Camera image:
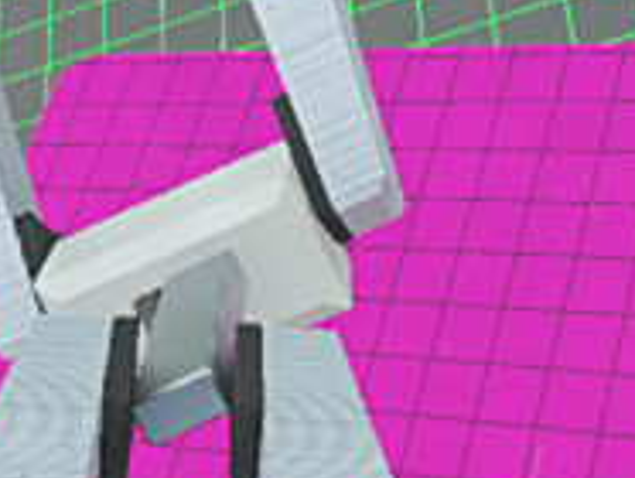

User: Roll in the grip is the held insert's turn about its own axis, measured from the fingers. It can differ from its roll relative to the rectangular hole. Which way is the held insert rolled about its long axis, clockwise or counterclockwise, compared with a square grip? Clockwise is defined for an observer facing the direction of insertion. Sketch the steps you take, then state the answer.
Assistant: Across its tip, its midline runs from (176, 296) to (238, 266)
Square in the fingers, that would run from (172, 278) to (242, 284)
So it's rolled about 31° counterclockwise
=> counterclockwise
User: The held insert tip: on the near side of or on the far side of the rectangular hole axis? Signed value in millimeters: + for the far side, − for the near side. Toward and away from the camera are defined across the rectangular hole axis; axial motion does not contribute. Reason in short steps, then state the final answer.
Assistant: Tip at (207, 281), rectangular hole at (178, 307)
Gap along the axis ≈ 1.6 mm
Pushed straight in, it lands at (208, 277)
Its miss has a component of 37.1 px to the near side
Scale that way ≈ 8.74 px/mm
Offset = 37.1 / 8.74 = 4.2 mm
=> -4.2
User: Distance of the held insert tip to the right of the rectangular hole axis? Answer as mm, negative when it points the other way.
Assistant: 2.3
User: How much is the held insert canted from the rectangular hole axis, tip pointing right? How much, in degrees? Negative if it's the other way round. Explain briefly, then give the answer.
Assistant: Tip at (207, 281)
30 mm back along its center line: (184, 385)
If it were straight, that would be at (183, 383)
The difference has a component of 1.6 px right
At about 11.13 px/mm, that's 1.6 / 11.13 = 0.1 mm
Its rear end leans asin(0.1 / 30) = 0° that way
=> 0
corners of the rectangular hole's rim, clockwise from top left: (130, 302), (205, 269), (227, 313), (152, 345)
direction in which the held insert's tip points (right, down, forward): [0.04, -0.29, 0.96]
